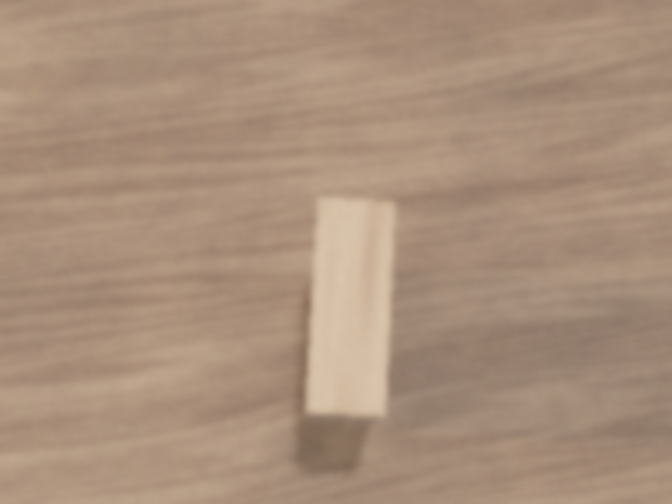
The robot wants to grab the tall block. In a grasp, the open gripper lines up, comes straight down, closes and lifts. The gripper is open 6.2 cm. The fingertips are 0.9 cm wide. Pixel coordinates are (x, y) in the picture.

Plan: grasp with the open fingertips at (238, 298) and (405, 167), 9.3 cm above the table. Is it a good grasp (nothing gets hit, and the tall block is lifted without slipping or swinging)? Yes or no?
No
